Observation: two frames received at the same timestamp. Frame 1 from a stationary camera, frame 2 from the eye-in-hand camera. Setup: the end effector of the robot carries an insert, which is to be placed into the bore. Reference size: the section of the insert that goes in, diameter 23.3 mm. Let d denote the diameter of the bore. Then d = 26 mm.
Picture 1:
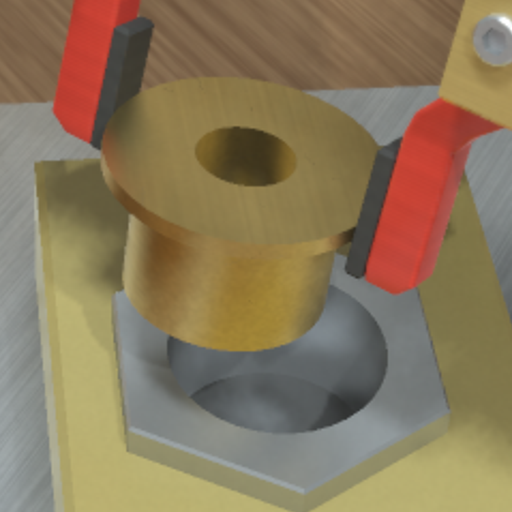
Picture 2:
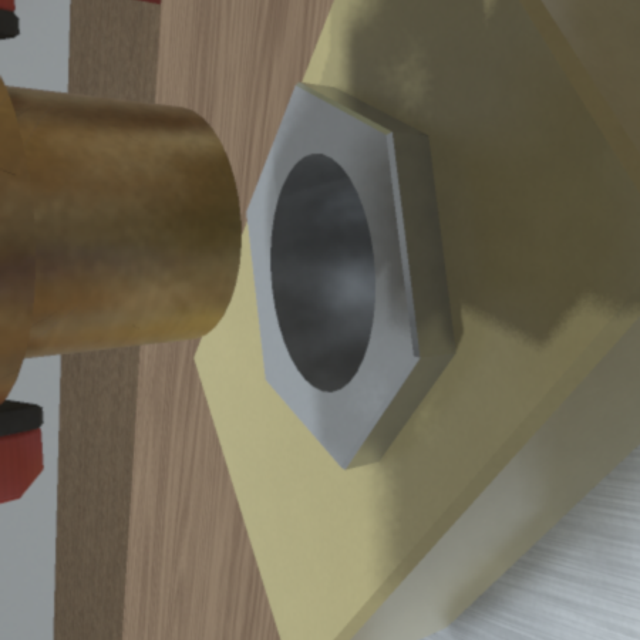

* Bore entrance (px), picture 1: (277, 349)
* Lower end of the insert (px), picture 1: (224, 284)
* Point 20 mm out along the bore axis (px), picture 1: (289, 226)
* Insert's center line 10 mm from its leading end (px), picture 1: (236, 214)
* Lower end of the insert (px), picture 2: (179, 224)
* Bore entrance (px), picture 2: (317, 273)
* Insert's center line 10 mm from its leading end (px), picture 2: (51, 224)
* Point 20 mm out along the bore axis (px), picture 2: (78, 283)
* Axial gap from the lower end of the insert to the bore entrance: 11.2 mm
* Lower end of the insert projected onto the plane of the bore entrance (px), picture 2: (299, 225)
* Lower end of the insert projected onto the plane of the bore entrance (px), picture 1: (219, 352)
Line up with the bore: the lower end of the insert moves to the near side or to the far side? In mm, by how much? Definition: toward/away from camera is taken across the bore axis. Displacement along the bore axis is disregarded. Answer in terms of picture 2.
Near side, 4.2 mm
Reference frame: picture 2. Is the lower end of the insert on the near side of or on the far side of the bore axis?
Far side
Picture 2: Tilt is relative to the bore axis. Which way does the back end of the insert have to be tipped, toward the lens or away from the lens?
Away from the lens
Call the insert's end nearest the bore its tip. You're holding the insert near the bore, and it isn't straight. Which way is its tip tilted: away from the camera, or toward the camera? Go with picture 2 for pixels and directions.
away
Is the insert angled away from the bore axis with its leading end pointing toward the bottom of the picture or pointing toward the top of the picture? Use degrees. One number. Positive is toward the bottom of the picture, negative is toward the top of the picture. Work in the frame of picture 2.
0
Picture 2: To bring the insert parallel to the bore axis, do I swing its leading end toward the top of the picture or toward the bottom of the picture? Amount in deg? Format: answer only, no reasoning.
0°
